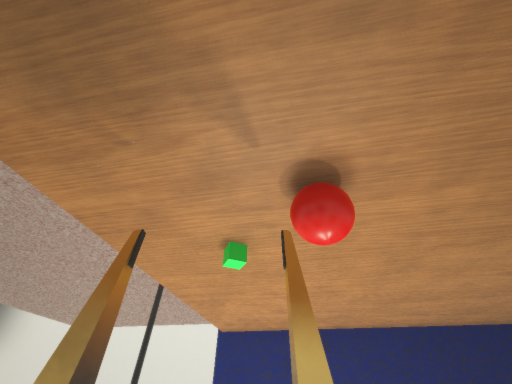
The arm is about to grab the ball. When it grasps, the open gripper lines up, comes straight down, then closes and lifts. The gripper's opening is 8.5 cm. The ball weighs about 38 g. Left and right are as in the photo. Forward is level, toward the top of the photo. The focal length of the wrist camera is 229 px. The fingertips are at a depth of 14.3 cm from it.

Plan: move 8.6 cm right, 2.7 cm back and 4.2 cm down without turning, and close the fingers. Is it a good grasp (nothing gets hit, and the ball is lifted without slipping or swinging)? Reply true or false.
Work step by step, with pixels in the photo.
Open fingertips: [276, 206] and [379, 206]
Their height above the table: 1.6 cm
Way in: clear.
The fingers overlap it by 3.3 cm from their tips.
Width at the pads: 4.9 cm
Once gripped, the pads press on it head-on.
Weight: about 38 g
Center of mass: [321, 213], 0.1 cm horizontally from the middle of where it's gripped
The pads can hold that.
Answer: true

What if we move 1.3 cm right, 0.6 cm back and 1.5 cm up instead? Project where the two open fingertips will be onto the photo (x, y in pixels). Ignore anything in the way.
[161, 258] and [303, 259]

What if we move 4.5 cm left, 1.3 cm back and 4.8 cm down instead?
[115, 188] and [220, 189]

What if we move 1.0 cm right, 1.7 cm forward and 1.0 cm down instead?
[157, 201] and [299, 201]

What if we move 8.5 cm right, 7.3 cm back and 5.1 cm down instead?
[271, 228] and [356, 228]
